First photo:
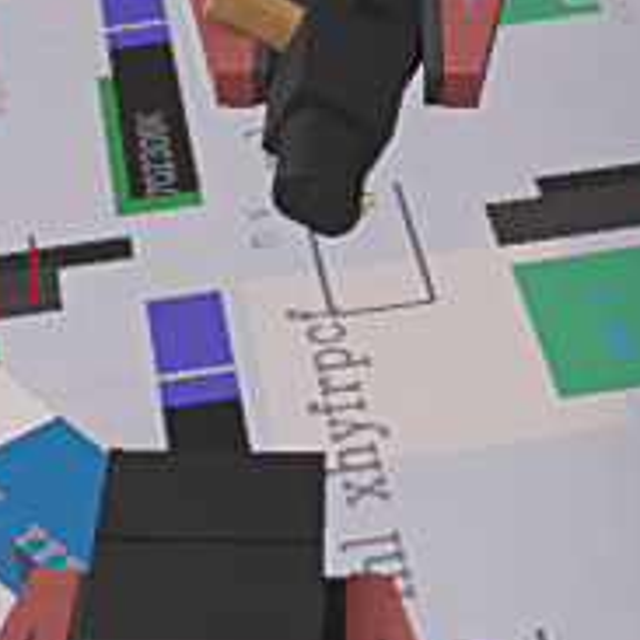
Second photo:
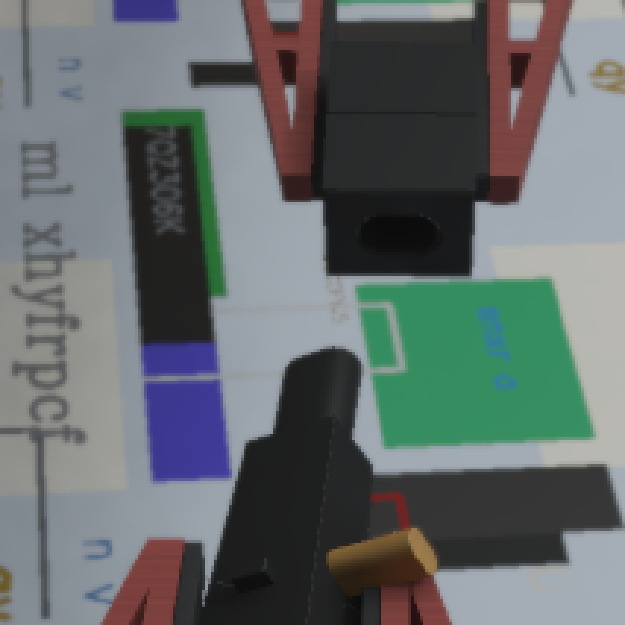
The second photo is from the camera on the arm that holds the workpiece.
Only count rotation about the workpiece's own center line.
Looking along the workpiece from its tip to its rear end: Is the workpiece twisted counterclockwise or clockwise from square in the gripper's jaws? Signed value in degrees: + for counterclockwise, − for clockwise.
-28

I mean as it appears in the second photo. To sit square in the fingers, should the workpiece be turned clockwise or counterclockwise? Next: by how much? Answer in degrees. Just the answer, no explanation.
clockwise, 28 degrees

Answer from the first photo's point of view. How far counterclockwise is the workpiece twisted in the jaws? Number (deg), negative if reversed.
-28

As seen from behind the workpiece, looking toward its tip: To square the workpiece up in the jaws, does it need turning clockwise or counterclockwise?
clockwise
